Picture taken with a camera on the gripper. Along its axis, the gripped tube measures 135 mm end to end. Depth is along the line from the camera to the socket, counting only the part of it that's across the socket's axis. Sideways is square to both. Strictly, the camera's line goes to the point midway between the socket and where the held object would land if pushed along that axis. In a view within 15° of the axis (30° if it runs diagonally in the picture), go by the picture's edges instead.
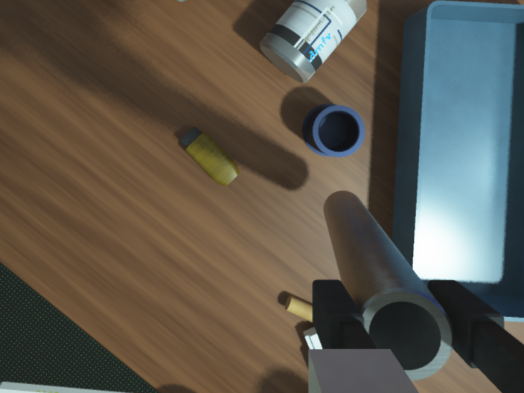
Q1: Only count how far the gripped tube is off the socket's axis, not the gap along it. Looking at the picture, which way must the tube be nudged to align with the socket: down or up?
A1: Up
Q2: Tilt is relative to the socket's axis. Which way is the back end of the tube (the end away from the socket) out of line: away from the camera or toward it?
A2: Toward it
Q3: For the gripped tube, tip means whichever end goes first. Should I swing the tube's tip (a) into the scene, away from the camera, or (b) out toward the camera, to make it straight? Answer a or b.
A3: b
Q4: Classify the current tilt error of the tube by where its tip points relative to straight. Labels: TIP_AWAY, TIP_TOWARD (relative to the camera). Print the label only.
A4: TIP_AWAY
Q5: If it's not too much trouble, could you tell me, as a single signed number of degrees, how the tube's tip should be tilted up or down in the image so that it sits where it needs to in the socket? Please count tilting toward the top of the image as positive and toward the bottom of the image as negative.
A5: -4°
